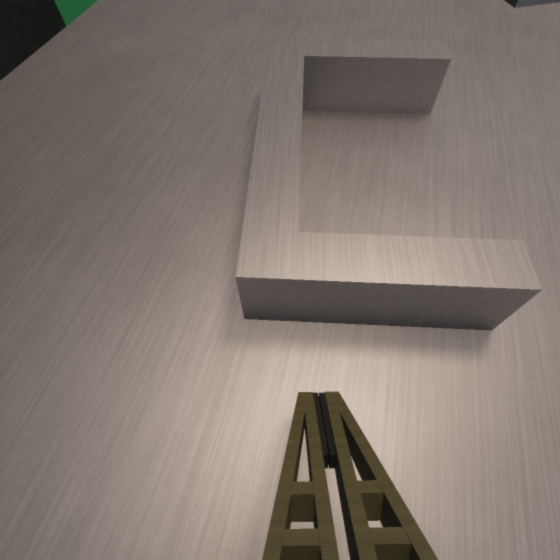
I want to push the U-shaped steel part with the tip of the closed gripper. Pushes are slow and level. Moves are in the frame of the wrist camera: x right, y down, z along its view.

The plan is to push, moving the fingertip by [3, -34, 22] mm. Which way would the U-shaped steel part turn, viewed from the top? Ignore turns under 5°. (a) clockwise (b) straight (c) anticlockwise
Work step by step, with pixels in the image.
The push goes from [318, 398] to [321, 272].
In the image, it goes mostly up.
The center of mass is at [329, 156]. Projected to the push's height, it's at [328, 161].
The push's line passes through the center of mass.
Pushing up, through the center of mass, slides it with almost no turn.
Answer: b
